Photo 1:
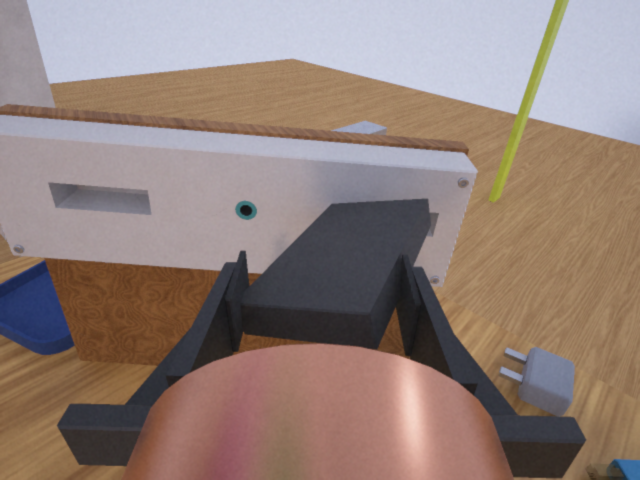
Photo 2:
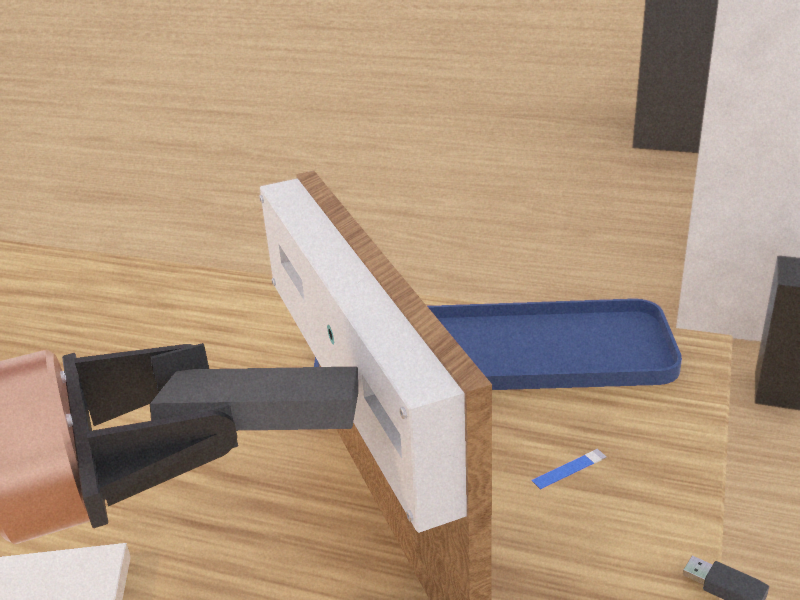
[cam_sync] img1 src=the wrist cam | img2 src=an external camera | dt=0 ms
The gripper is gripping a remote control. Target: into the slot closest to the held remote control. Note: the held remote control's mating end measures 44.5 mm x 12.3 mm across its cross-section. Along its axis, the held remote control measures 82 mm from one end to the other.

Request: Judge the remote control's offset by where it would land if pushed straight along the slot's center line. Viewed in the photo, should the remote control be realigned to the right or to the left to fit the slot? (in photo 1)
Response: Right
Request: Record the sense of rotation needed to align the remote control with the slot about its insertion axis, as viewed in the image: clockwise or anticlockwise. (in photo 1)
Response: clockwise
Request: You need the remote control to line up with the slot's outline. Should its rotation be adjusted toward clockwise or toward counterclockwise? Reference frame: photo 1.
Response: It should be adjusted toward clockwise.
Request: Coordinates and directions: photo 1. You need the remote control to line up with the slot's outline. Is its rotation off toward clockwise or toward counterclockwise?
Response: It's off toward counterclockwise.
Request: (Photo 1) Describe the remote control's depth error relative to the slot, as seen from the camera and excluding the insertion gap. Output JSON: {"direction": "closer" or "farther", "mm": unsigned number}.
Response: {"direction": "closer", "mm": 10.4}
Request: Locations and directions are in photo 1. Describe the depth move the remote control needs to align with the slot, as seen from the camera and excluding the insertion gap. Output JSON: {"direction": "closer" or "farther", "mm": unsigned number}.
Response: {"direction": "farther", "mm": 10.4}
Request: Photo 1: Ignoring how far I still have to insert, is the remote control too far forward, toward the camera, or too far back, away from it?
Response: It's too far forward.
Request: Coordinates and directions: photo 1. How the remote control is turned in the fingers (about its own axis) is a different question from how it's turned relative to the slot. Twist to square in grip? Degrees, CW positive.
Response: +14°
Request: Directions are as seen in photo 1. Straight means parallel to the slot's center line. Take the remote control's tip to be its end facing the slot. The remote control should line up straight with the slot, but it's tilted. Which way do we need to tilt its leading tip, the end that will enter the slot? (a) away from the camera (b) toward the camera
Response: b
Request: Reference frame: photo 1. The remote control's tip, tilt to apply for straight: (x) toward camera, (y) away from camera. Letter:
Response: x
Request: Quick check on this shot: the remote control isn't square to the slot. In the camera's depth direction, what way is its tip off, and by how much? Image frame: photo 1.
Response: Away from the camera, 10°
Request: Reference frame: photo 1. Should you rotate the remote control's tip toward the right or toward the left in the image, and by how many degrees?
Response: Toward the left, 21°
